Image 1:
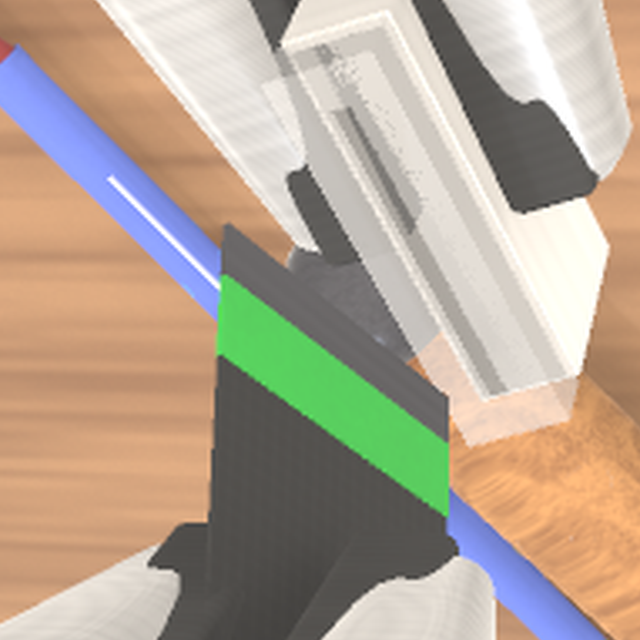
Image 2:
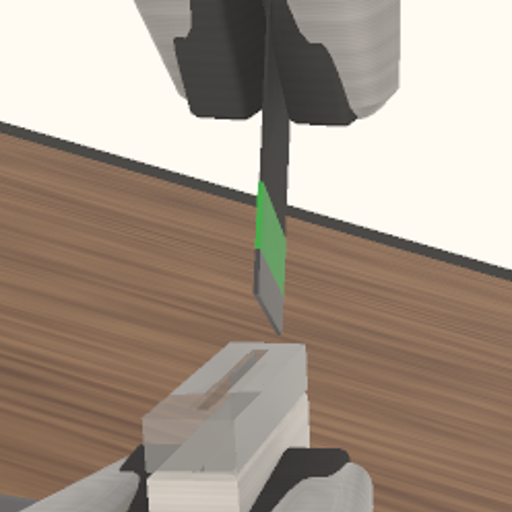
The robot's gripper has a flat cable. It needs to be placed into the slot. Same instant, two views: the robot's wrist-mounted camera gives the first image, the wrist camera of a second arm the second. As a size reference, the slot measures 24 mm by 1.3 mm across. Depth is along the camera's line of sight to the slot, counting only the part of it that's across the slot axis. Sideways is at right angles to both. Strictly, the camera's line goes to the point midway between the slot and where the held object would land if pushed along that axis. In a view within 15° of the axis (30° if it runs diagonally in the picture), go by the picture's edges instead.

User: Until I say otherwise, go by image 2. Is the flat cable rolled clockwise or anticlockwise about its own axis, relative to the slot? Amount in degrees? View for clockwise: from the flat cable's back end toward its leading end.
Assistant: anticlockwise, 7 degrees

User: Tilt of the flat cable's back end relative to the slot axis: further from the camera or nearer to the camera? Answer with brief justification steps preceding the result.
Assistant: If it were straight, the flat cable would be seen about 78° from end-on
It's seen about 99° from end-on
Its back end leans 99 - 78 = 21° further from the camera, so its leading end points nearer to the camera
Answer: further

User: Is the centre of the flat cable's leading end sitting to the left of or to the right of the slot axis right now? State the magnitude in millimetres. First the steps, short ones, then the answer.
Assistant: Leading end at x=268, y=316, slot at x=232, y=377
Gap along the axis ≈ 6.4 mm
Pushed straight in, it lands at x=271, y=381
Its miss has a component of 39.6 px to the right
Scale that way ≈ 10.62 px/mm
Offset = 39.6 / 10.62 = 3.7 mm
Answer: right, 3.7 mm

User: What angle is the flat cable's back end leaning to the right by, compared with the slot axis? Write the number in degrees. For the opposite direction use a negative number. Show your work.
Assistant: Leading end at x=268, y=316
20 mm back along its center line: x=277, y=112
If it were straight, that would be at x=257, y=101
The difference has a component of 20.9 px to the right
At about 10.97 px/mm, that's 20.9 / 10.97 = 1.9 mm
Its back end leans asin(1.9 / 20) = 5° that way, so its leading end points to the left
Answer: 5

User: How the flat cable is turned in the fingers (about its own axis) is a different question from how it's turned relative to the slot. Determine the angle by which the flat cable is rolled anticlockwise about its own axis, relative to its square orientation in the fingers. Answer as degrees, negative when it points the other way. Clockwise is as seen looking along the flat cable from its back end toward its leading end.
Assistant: 27

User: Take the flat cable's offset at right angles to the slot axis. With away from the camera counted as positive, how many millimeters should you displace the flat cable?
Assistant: 2.1 mm

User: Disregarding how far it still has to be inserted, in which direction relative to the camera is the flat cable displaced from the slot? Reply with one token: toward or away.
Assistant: toward
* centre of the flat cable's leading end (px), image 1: x=342, y=316
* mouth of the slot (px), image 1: x=423, y=261
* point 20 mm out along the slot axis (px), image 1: x=365, y=435
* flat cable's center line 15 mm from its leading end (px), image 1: x=337, y=508
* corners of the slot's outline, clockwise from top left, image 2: x=191, y=409, x=254, y=349, x=266, y=350, x=205, y=409
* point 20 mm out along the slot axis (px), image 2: x=219, y=170
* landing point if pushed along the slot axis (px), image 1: x=361, y=263

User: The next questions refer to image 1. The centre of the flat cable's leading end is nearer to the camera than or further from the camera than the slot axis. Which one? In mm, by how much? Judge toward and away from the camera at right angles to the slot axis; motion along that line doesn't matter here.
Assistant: further, 2.0 mm

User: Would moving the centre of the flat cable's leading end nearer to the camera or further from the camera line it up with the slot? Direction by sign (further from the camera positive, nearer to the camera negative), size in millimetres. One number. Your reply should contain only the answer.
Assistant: -2.0
